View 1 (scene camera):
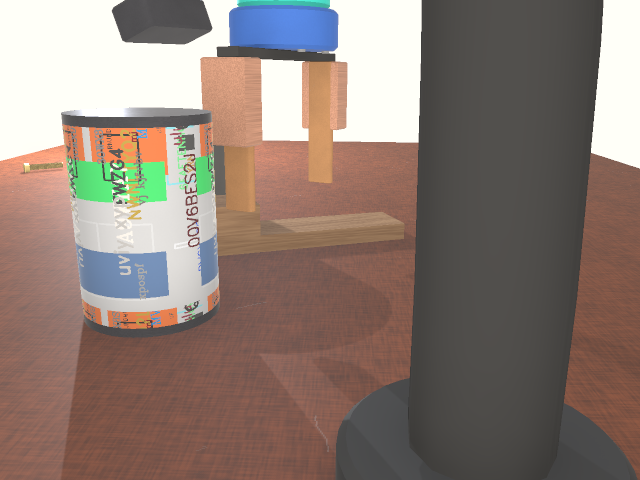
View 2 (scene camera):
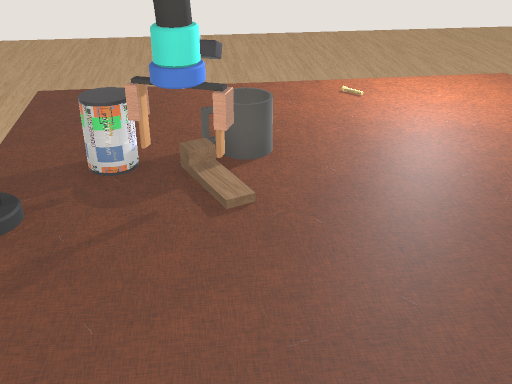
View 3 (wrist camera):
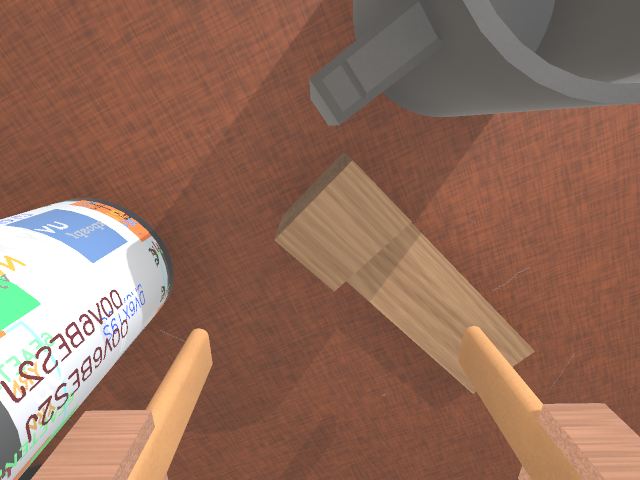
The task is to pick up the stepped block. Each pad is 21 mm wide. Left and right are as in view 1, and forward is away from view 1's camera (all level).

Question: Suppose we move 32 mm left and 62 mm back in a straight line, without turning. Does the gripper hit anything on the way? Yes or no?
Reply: Yes
